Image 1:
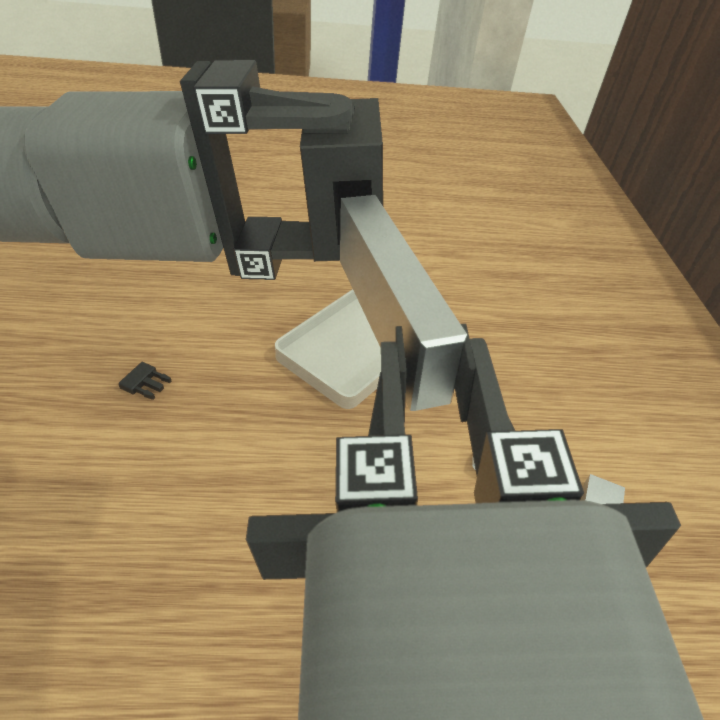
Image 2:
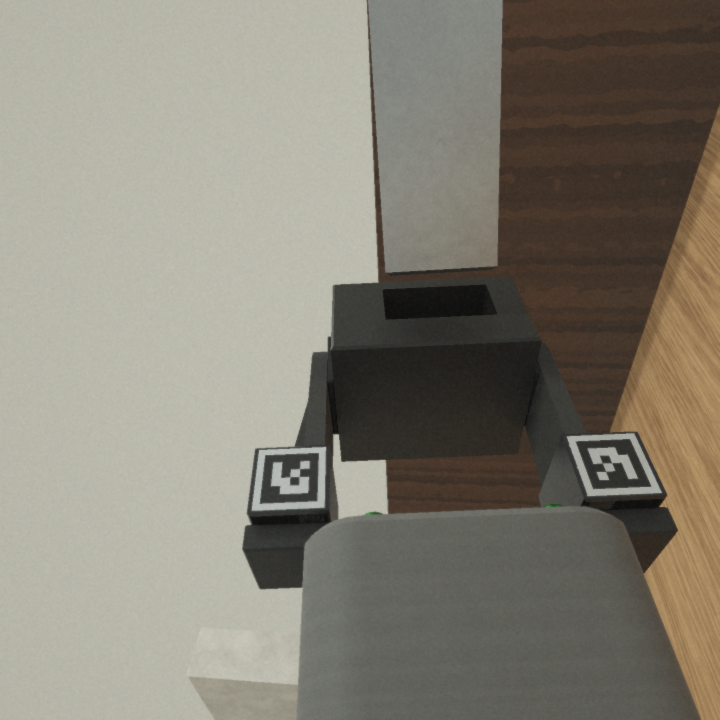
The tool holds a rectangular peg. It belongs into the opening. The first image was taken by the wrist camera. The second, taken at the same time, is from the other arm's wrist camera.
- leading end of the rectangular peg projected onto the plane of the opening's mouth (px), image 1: (355, 214)
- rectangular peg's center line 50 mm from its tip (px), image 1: (398, 305)
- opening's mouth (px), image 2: (437, 301)
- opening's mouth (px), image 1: (353, 214)
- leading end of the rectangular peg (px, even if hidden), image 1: (356, 227)
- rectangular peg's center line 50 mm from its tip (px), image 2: (434, 43)
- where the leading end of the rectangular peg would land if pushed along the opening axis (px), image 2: (437, 299)
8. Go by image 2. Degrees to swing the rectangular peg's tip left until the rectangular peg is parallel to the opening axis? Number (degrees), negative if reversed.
4
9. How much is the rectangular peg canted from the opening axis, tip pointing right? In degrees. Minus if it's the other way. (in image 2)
4
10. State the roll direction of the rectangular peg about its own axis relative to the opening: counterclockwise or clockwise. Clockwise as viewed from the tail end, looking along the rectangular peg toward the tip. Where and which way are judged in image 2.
clockwise
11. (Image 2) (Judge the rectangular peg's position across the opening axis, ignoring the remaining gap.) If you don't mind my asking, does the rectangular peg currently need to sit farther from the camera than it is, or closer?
closer
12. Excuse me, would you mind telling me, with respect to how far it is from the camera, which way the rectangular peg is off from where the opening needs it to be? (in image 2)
Too far from the camera
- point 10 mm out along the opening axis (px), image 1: (354, 228)
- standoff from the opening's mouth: 9.8 mm
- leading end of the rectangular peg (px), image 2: (439, 267)
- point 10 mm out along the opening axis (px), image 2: (439, 268)
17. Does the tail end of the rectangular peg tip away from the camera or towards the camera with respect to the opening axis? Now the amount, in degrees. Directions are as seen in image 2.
away, 15 degrees
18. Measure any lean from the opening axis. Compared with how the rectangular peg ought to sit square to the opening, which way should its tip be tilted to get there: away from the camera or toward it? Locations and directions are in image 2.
Away from the camera
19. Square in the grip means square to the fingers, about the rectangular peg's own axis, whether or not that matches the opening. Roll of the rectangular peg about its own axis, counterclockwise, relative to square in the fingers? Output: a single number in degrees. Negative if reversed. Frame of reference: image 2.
-5
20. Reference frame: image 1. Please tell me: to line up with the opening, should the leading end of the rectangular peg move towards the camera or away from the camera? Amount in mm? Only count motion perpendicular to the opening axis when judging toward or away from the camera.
towards, 0.1 mm
